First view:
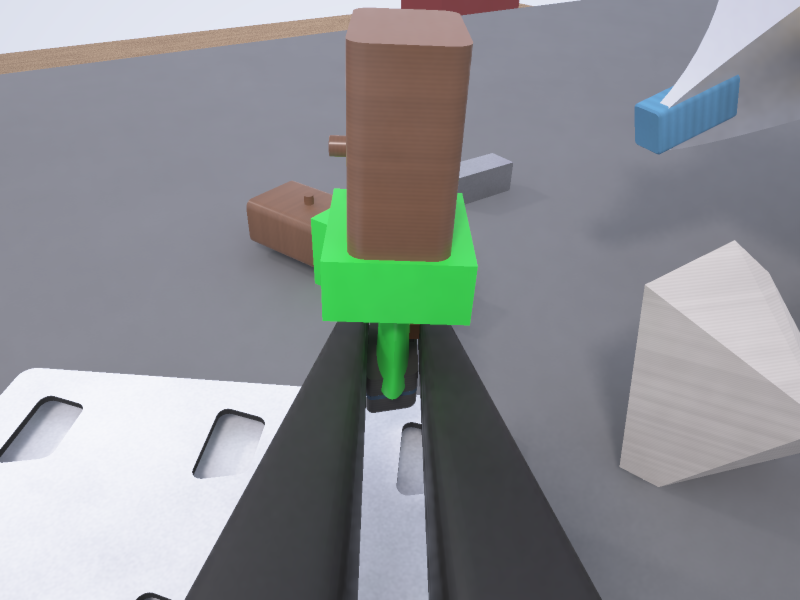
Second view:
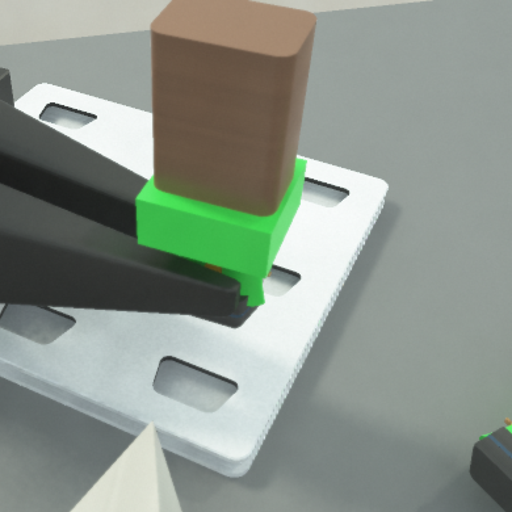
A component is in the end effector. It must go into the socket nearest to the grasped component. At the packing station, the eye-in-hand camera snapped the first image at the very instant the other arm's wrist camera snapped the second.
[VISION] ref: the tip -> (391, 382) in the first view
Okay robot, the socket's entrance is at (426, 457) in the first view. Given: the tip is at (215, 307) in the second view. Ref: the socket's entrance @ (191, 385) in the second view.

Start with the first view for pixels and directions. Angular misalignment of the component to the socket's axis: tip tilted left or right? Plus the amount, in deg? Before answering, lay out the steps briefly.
Tip at (391, 382)
50 mm back along its center line: (402, 150)
If it were straight, that would be at (396, 149)
The difference has a component of 6.1 px right
At about 6.21 px/mm, that's 6.1 / 6.21 = 1.0 mm
Its rear end leans asin(1.0 / 50) = 1° that way, so its tip points left
Final answer: left, 1°
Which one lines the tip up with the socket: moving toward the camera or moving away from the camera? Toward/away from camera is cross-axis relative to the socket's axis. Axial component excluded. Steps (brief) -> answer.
The first view: tip at (391, 382), socket at (426, 457)
The second view: tip at (215, 307), socket at (191, 385)
Let g be the gap along the axis, d the offset away from the first view's camera, and s the offset to the right in the first view
s ≈ -8.4 mm
In the first view it looks 14.4 mm out along the axis: 0.66 g + 0.75 d + 0.03 s = 14.4
In the second view it looks 18.2 mm out along the axis: 0.62 g - 0.3 d - 0.72 s = 18.2
Solving: g = 20.4 mm, d = 1.6 mm
Final answer: toward
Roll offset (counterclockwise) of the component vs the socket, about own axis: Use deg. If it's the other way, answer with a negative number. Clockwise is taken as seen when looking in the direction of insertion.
5
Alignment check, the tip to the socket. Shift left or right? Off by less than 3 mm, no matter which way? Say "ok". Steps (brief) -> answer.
Tip at (391, 382), socket at (426, 457)
Gap along the axis ≈ 20.3 mm
Pushed straight in, it lands at (389, 450)
Its miss has a component of 37.3 px left
Scale that way ≈ 4.46 px/mm
Offset = 37.3 / 4.46 = 8.4 mm
Final answer: right
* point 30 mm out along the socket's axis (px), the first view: (434, 353)
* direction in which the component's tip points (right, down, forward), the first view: [-0.04, 0.82, 0.57]
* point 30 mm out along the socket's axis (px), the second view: (196, 298)
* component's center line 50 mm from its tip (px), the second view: (227, 120)
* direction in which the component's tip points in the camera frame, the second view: [0.00, 0.68, 0.73]
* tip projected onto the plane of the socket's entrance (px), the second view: (211, 363)
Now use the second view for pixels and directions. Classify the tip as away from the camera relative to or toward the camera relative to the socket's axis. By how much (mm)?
away, 7.2 mm
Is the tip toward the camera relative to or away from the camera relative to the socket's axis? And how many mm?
away, 7.2 mm
